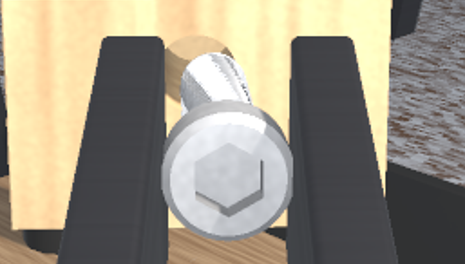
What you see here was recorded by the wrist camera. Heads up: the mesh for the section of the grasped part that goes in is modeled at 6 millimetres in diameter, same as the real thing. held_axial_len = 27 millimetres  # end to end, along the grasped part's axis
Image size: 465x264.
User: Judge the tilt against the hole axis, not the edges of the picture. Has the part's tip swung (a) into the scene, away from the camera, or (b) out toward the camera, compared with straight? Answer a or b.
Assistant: a
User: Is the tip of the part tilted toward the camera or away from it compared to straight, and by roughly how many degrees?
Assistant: Away from the camera, 4°
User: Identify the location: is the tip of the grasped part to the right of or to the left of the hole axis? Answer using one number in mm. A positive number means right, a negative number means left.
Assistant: 1
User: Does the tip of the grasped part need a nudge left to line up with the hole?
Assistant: Yes
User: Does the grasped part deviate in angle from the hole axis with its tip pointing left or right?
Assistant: Left
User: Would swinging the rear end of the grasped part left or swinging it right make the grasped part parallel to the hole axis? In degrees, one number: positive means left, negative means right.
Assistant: 2
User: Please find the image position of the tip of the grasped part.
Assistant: [213, 83]
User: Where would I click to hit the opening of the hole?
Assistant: [196, 74]
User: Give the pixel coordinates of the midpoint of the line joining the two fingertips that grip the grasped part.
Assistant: [227, 141]
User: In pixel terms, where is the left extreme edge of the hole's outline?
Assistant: [156, 75]
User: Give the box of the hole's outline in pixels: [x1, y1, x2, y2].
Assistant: [156, 35, 237, 112]
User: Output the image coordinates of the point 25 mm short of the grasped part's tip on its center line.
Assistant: [227, 170]
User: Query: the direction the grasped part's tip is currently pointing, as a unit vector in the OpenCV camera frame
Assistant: [-0.05, -0.19, 0.98]
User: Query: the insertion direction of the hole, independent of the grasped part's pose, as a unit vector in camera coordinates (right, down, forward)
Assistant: [-0.02, -0.26, 0.97]
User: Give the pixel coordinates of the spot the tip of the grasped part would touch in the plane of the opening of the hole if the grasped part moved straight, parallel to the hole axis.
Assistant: [212, 72]
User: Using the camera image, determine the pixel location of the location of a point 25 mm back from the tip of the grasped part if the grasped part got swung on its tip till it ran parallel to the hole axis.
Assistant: [218, 194]
